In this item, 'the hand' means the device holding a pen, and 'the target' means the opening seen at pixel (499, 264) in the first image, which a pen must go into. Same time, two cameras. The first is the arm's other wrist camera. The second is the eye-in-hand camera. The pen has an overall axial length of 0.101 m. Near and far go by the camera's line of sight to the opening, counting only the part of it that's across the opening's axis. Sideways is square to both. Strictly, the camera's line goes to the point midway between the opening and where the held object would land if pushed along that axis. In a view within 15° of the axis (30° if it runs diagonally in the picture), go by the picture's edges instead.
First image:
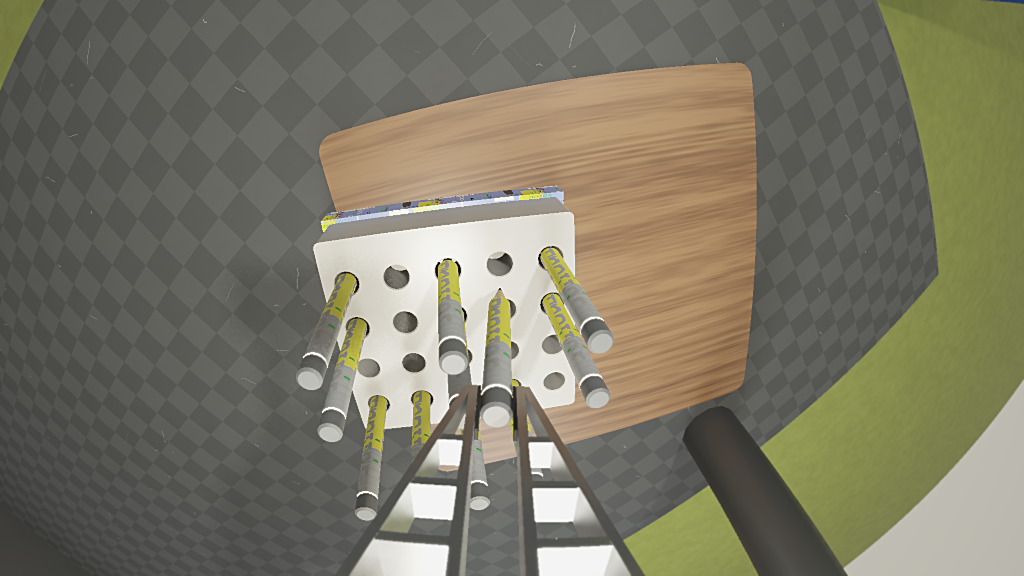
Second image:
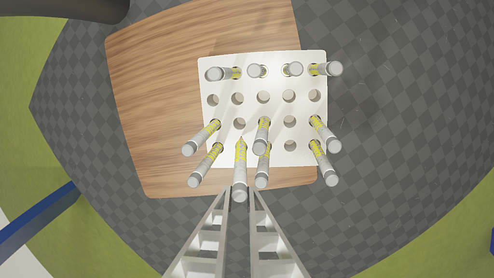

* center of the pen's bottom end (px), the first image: [499, 288]
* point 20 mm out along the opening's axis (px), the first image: [505, 281]
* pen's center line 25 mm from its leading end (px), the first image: [499, 309]
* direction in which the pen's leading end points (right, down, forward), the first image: [-0.01, -0.36, 0.93]
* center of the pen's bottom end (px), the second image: [241, 136]
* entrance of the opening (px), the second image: [241, 147]
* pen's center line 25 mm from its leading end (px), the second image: [240, 146]
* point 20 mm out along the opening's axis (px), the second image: [238, 154]
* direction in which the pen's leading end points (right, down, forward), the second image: [-0.01, -0.36, 0.93]
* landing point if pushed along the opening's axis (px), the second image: [241, 136]
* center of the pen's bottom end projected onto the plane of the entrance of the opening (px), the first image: [499, 287]
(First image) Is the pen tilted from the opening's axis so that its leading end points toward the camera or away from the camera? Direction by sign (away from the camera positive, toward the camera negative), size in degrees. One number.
6
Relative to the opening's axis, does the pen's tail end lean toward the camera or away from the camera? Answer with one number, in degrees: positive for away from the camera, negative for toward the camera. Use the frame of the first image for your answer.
-6
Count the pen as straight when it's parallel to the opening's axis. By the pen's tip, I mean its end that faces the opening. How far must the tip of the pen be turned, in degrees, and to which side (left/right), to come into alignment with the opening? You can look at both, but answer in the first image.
6 degrees, left
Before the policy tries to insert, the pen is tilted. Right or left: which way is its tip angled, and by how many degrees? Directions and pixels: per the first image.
Right, 6 degrees
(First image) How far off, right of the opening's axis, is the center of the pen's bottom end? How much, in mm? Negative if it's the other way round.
-3.4
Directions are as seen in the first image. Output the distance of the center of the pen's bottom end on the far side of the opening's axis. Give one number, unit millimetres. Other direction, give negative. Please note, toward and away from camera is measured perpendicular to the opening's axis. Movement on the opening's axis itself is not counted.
11.7
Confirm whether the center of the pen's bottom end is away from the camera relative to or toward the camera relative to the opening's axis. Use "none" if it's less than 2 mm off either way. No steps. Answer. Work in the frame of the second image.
toward
